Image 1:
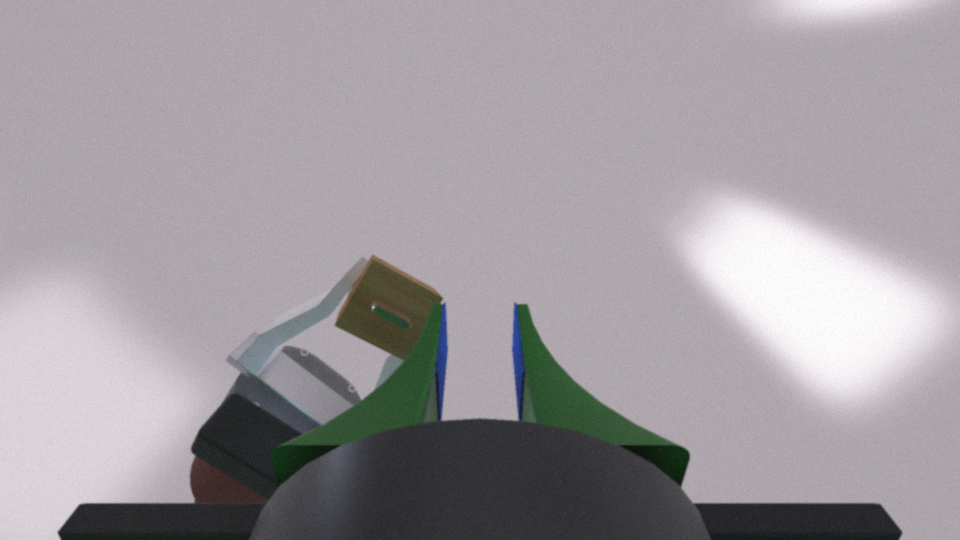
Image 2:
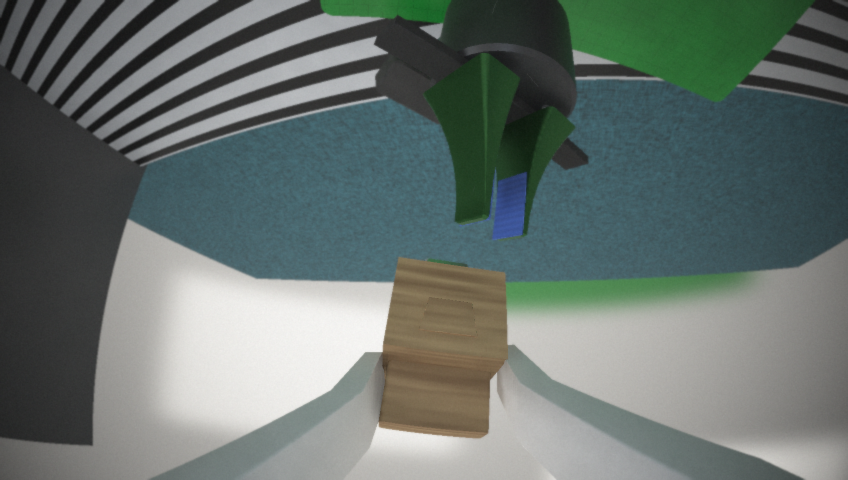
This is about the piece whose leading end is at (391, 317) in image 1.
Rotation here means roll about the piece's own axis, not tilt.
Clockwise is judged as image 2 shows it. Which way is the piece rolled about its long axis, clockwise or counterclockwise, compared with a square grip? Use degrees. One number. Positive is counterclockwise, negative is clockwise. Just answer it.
-10

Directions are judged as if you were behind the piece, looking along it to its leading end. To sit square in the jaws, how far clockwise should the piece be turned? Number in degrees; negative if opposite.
-10

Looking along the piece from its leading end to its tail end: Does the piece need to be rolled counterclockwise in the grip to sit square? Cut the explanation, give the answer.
No

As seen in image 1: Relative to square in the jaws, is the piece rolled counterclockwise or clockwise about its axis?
Counterclockwise
